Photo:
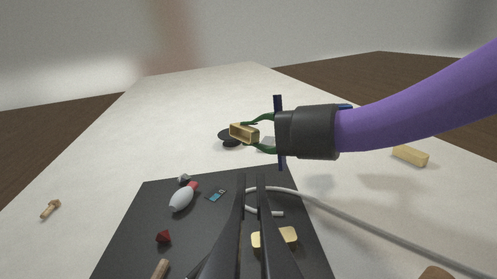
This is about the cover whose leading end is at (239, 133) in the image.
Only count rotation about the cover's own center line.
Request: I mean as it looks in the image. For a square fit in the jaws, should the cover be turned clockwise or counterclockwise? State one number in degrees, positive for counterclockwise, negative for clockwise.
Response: 13
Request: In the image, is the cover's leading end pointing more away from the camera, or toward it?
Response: toward
